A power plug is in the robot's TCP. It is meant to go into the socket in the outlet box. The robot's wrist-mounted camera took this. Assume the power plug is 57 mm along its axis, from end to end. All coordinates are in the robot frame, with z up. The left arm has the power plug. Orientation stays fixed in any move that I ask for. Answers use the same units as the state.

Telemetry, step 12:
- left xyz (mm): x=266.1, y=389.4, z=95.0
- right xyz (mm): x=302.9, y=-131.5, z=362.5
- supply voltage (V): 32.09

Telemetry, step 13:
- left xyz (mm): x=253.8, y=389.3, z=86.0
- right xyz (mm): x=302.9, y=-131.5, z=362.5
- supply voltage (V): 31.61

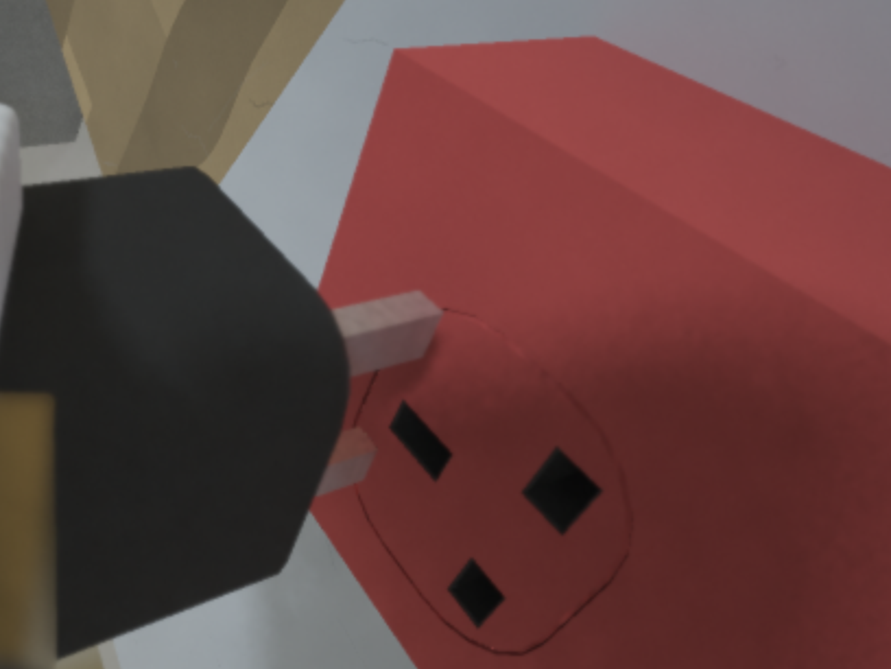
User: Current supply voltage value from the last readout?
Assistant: 31.61 V
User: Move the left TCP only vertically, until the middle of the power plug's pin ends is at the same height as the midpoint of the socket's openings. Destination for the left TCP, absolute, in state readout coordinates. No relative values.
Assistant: x=253.8, y=389.3, z=78.4
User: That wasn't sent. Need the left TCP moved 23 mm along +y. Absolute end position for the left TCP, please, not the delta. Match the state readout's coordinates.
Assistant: x=253.8, y=412.3, z=86.0
